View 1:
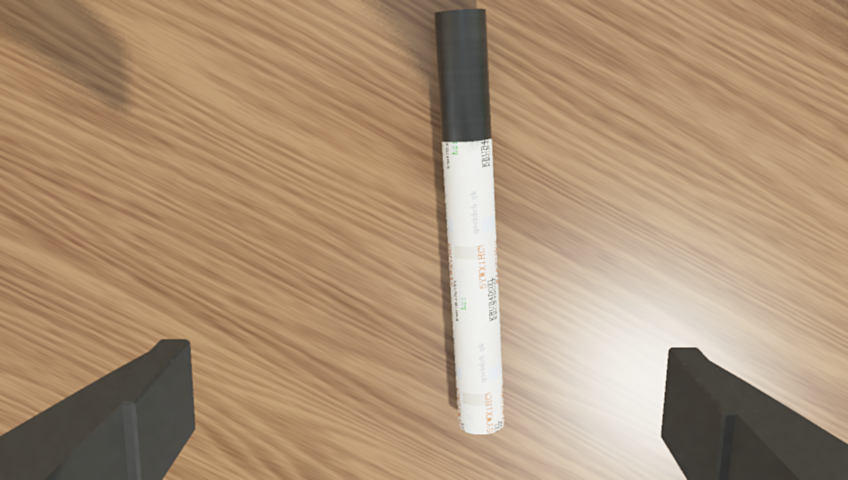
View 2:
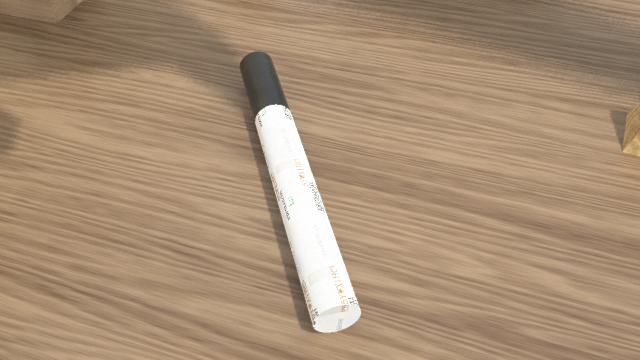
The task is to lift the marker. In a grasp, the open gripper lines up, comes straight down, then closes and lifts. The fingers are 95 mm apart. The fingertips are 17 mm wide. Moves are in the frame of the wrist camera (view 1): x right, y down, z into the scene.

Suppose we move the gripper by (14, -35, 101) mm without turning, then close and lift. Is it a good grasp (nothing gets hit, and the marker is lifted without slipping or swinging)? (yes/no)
yes

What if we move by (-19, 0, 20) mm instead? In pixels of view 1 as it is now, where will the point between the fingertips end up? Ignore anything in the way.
(345, 371)

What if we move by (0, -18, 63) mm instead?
(426, 281)

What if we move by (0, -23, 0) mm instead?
(427, 275)

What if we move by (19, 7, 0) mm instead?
(522, 422)

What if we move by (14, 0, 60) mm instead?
(476, 347)

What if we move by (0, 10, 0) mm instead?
(428, 439)
